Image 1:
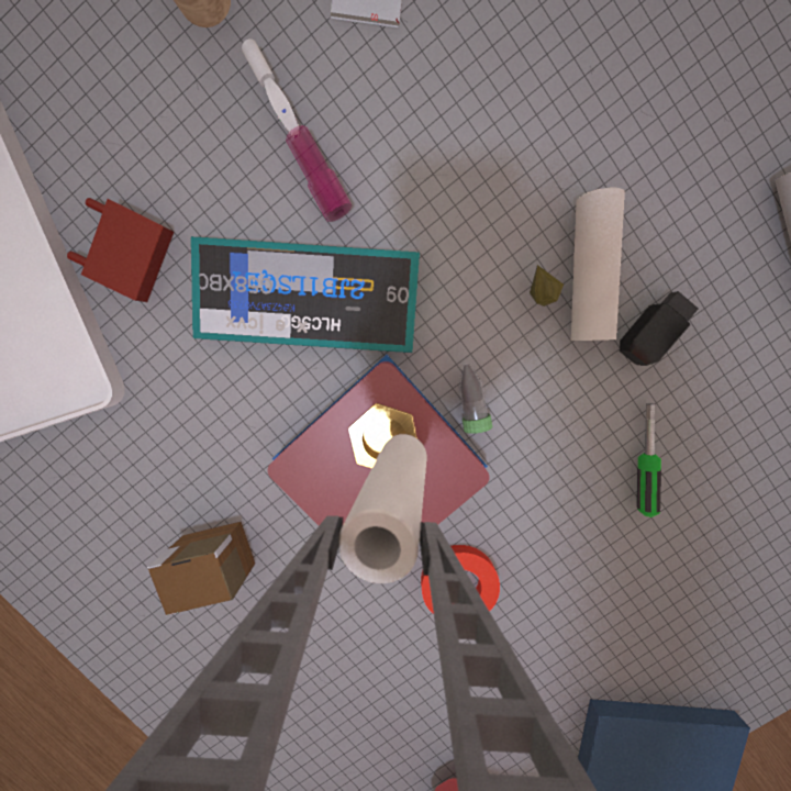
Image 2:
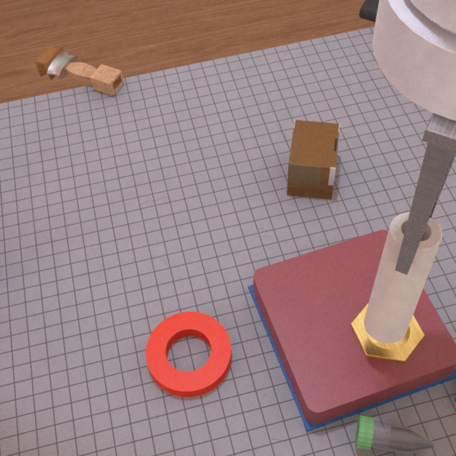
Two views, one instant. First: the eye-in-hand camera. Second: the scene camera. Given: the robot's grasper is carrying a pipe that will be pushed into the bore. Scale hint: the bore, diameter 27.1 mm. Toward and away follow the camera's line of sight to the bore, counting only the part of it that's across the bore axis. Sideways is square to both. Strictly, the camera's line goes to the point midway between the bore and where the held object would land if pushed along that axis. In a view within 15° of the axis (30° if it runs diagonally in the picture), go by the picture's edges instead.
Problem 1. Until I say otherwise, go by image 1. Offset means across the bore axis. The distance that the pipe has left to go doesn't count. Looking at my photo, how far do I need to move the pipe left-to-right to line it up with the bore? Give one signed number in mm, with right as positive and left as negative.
-11.1 mm
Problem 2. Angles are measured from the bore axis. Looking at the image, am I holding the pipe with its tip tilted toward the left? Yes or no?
No
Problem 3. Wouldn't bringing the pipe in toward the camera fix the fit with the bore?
Yes
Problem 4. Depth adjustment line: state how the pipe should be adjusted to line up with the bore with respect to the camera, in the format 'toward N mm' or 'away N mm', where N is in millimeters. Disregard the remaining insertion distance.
toward 2.1 mm
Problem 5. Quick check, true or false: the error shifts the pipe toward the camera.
False
